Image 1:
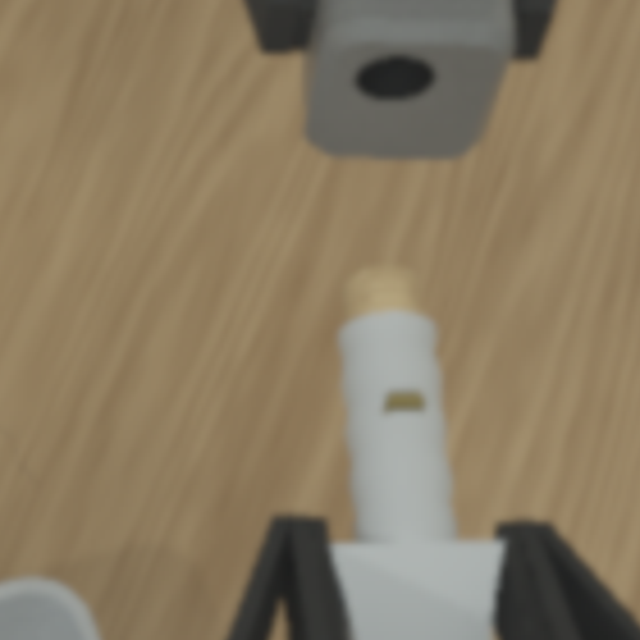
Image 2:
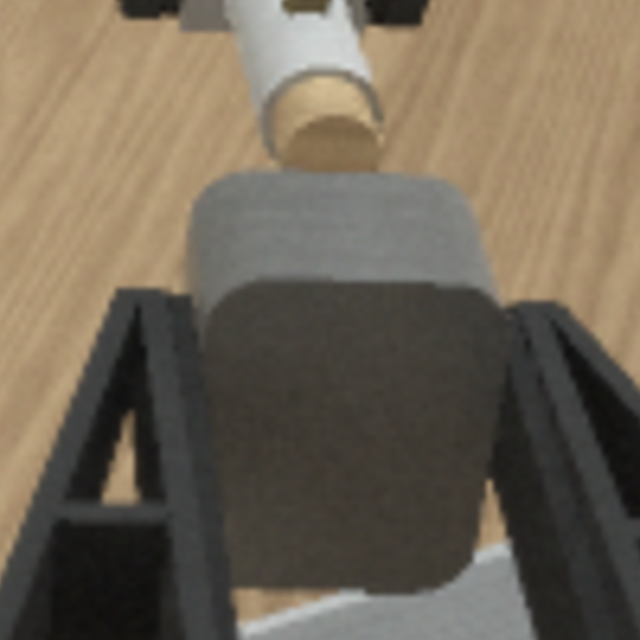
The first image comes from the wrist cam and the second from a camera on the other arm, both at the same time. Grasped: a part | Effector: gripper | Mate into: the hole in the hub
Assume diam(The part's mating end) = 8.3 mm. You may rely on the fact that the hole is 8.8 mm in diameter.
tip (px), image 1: (381,284)
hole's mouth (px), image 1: (394,78)
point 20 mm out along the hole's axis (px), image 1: (404,238)
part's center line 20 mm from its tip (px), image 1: (398,457)
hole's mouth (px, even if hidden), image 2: (351,259)
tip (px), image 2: (332,157)
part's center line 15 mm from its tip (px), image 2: (304,68)
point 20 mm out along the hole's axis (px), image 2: (319,124)
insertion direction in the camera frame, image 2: [0.00, 0.49, -0.87]
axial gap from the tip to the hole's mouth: 23 mm
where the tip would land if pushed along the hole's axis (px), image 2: (368,313)
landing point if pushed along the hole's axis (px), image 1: (372,102)
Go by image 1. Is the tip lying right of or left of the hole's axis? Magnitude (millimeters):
3 mm left
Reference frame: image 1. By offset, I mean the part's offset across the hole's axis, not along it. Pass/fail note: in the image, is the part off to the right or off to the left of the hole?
Off to the left
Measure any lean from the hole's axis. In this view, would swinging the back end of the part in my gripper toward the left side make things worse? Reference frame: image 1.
No
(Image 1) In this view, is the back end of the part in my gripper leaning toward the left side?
No
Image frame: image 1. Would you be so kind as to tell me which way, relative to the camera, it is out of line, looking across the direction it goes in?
Away from the camera
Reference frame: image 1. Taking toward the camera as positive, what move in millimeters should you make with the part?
4 mm
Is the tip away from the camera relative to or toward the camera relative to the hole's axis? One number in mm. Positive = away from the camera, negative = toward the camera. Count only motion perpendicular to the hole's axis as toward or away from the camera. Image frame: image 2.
5
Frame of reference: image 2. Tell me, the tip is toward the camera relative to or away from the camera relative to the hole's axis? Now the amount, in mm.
5 mm away
